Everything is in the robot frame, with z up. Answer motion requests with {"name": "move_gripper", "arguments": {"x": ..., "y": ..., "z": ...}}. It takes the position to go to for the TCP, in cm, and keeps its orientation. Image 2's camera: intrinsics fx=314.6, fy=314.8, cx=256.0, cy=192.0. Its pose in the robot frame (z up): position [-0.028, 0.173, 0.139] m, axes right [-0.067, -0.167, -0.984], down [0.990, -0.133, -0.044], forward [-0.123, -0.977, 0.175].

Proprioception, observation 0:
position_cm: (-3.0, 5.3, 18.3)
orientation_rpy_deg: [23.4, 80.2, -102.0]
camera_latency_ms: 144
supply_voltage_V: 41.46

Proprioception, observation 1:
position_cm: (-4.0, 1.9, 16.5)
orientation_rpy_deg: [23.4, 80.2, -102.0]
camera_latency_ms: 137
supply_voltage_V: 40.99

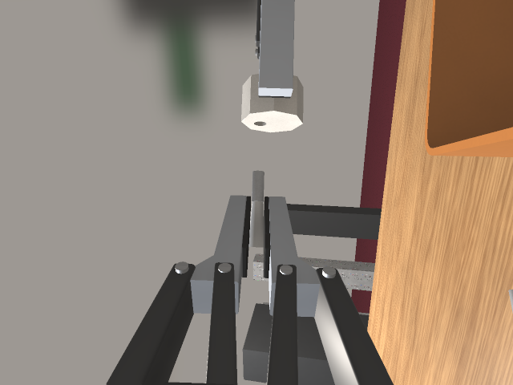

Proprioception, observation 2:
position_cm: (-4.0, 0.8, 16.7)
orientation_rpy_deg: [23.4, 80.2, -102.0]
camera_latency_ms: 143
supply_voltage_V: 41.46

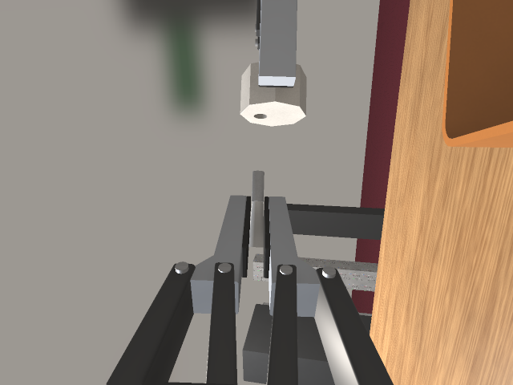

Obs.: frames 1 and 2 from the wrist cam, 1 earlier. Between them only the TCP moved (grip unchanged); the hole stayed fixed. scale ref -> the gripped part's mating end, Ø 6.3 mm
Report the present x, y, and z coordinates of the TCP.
(-4.0, 0.8, 16.7)

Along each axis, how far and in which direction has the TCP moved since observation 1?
(0.0, -1.1, 0.2)
